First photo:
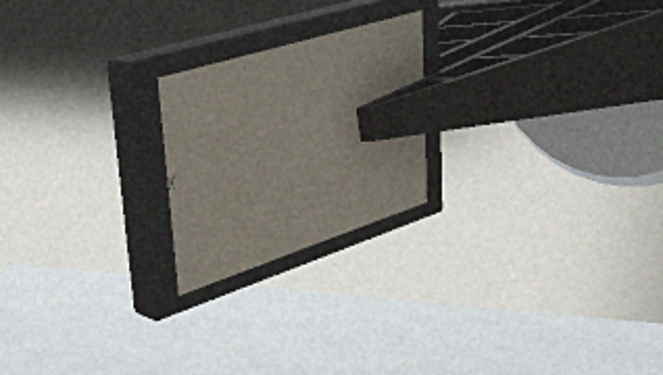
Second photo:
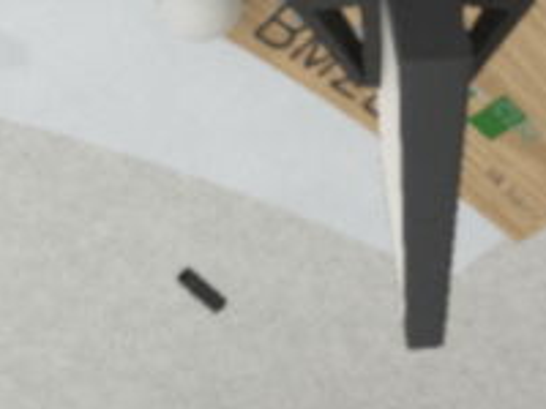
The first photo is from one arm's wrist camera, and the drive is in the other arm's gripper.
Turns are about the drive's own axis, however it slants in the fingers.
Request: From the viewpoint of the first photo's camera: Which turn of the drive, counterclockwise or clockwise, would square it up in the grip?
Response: Counterclockwise
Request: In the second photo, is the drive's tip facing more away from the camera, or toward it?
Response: Away
